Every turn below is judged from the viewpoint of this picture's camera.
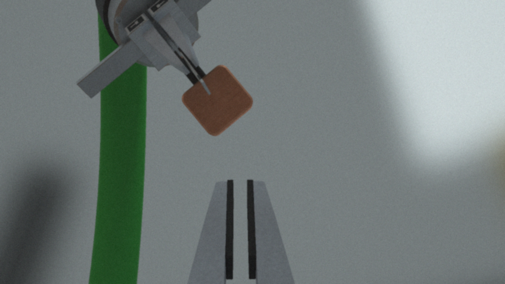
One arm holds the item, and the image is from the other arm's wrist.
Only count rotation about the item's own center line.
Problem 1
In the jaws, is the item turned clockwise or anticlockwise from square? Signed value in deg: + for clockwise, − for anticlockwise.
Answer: 8.3
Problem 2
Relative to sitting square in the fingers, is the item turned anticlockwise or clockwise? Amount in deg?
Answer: 8.3 deg clockwise
